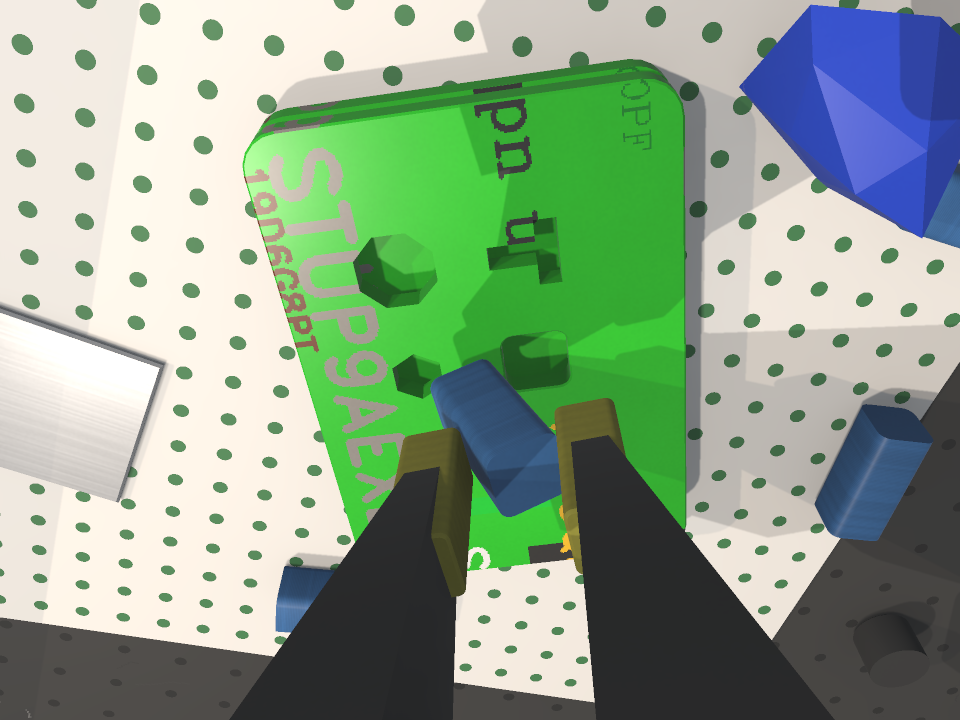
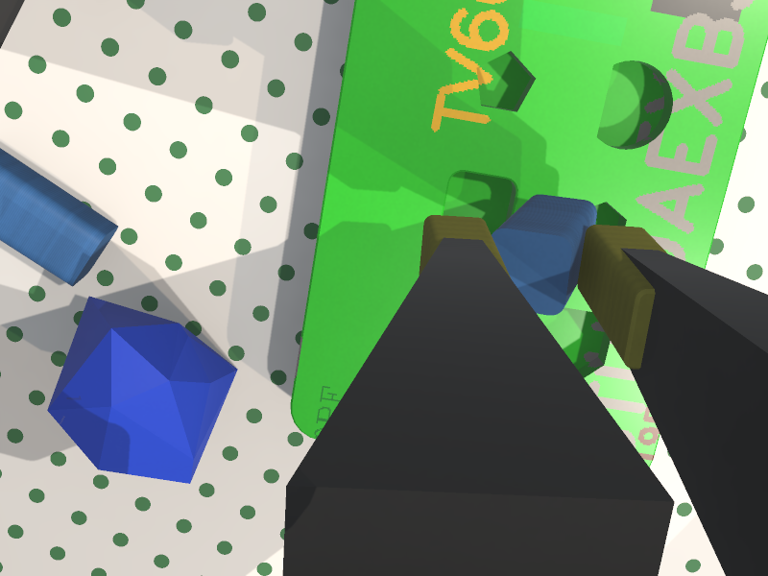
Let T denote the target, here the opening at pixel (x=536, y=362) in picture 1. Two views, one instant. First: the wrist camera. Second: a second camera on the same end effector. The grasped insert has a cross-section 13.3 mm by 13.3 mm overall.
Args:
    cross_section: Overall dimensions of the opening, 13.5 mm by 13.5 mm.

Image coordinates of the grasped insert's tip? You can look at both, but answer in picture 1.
(467, 396)
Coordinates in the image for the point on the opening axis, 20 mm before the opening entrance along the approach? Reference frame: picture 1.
(544, 421)
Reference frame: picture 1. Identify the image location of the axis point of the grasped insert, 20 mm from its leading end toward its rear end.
(504, 444)
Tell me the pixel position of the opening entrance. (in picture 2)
(478, 208)
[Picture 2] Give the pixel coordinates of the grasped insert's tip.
(558, 231)
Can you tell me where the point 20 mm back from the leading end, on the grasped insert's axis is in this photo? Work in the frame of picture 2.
(539, 256)
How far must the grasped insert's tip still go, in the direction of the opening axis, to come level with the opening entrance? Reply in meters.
0.0093 m
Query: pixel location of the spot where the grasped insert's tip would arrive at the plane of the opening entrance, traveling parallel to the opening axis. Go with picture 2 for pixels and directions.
(549, 221)
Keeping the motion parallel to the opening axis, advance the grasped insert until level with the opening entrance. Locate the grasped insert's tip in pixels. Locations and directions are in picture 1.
(466, 369)
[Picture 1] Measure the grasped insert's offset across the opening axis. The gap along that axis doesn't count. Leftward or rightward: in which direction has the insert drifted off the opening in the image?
Leftward
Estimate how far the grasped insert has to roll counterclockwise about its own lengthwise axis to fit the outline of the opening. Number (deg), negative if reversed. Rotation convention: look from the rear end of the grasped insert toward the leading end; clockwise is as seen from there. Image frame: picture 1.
-5.9
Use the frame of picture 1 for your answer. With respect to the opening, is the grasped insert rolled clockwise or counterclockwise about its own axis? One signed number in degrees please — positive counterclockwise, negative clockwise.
5.9
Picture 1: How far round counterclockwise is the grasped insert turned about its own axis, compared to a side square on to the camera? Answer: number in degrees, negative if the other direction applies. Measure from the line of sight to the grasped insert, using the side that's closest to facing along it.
-17.2
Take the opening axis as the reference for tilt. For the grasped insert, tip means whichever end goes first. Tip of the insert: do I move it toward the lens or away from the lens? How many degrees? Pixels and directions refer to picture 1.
Toward the lens, 6.5°
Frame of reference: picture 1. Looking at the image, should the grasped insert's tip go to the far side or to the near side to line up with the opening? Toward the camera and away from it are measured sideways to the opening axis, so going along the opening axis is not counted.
near side
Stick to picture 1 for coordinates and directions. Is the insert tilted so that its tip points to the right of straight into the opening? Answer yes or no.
no
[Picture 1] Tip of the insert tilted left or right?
Left
